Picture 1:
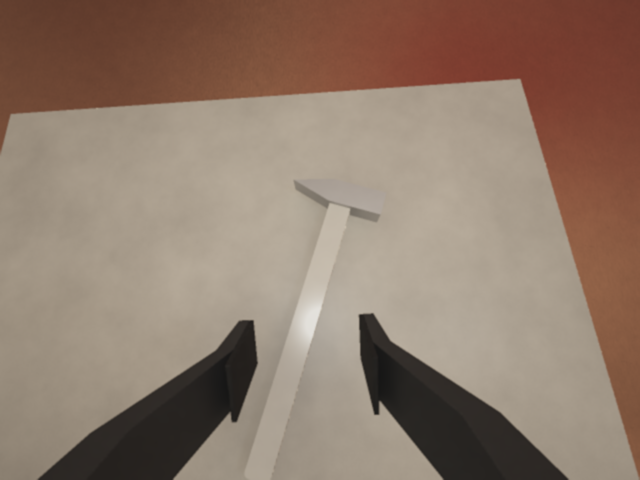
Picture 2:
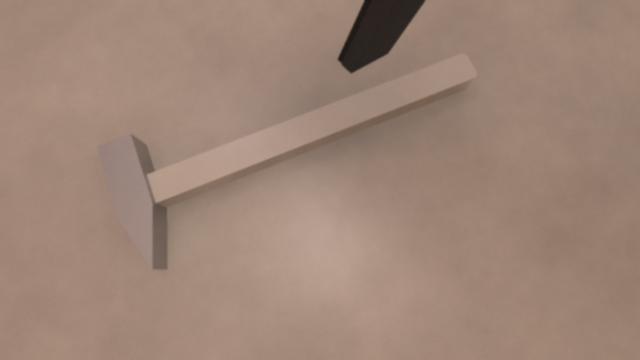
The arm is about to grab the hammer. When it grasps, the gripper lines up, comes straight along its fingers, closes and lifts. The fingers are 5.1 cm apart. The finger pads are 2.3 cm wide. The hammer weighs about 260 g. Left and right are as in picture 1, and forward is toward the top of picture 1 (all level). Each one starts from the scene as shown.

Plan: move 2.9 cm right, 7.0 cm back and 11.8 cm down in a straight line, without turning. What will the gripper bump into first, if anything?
The table

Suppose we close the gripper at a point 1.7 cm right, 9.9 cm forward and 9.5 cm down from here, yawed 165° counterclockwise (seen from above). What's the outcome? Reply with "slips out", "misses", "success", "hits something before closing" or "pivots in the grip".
hits something before closing

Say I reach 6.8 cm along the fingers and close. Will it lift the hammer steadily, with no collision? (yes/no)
no

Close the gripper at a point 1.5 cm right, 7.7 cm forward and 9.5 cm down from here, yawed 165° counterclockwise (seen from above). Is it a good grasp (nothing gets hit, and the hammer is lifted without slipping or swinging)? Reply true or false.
true

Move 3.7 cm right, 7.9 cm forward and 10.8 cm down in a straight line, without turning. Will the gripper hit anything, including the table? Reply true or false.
true
